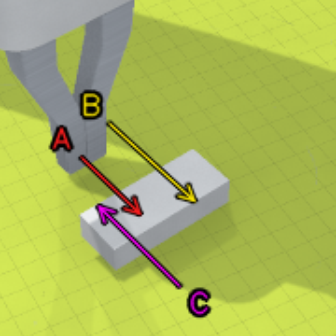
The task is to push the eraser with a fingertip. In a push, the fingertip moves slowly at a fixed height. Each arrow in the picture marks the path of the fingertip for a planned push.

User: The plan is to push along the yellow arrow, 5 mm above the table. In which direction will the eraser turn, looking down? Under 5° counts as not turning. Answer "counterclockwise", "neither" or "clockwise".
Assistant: clockwise
